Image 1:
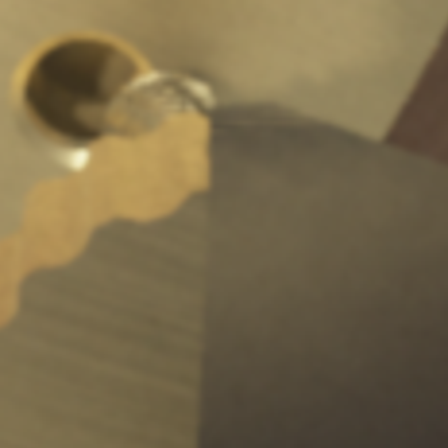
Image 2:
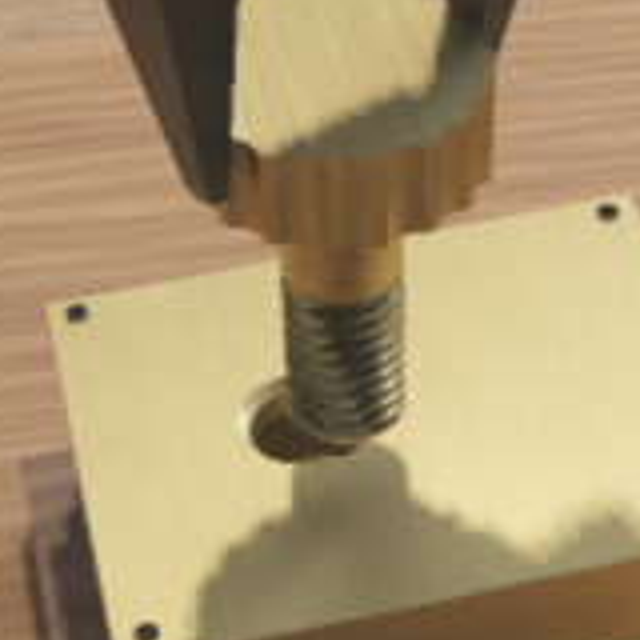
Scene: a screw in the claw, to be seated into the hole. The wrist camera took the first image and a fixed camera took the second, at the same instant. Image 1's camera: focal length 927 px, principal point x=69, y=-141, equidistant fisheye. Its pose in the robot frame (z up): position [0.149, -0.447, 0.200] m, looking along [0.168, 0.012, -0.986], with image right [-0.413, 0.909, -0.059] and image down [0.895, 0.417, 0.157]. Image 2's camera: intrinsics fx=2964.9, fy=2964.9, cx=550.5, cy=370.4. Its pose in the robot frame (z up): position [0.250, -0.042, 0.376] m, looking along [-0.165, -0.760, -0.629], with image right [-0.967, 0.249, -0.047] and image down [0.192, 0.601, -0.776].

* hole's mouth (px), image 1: x=84, y=101
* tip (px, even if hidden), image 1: x=164, y=130
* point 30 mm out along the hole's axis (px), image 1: x=74, y=190
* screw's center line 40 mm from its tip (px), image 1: x=196, y=264
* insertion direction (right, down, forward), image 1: [0.06, -0.16, 0.99]
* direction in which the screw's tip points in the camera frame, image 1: [0.00, -0.12, 0.99]
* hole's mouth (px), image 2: x=308, y=416
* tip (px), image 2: x=346, y=406
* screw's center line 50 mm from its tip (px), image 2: x=338, y=158
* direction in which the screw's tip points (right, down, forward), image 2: [-0.02, 0.76, 0.64]
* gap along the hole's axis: 10 mm
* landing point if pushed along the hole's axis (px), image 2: x=352, y=453
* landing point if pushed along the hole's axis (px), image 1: x=161, y=103
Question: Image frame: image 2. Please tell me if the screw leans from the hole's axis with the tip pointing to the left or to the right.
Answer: left
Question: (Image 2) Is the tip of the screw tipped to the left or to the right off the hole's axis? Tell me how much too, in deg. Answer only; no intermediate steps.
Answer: left, 4°
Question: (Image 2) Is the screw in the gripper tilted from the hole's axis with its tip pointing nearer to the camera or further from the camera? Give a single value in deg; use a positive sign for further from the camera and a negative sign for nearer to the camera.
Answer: 2
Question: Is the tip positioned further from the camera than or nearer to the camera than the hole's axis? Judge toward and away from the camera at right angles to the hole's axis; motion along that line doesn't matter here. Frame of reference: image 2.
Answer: nearer
